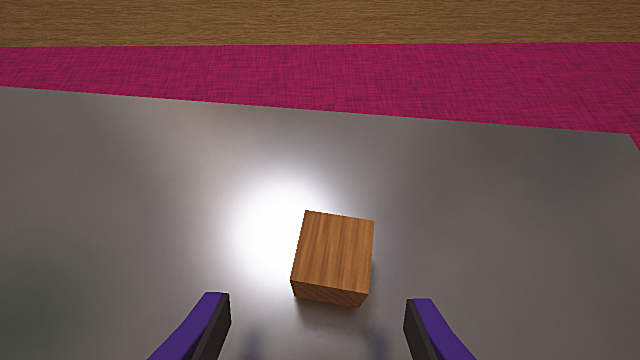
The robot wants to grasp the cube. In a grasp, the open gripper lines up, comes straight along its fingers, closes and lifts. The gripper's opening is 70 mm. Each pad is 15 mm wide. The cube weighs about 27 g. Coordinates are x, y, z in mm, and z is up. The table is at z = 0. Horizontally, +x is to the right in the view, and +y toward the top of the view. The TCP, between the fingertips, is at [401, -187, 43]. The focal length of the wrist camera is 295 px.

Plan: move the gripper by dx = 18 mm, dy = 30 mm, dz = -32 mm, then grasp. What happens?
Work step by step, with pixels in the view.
Open fingertips: [286, 260] and [414, 264]
Their height above the table: 11 mm
Way in: clear.
The fingers overlap it by 32 mm from their tips.
Width at the pads: 35 mm
Once gripped, the pads press on it head-on.
Weight: about 27 g
Center of mass: [332, 260]
The pads can hold that.
Answer: It's held firmly, and lifts cleanly.

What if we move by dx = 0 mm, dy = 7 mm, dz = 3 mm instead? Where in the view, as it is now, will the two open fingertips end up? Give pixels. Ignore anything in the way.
[230, 288] and [402, 293]

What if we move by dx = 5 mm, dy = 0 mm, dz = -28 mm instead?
[255, 318] and [401, 322]
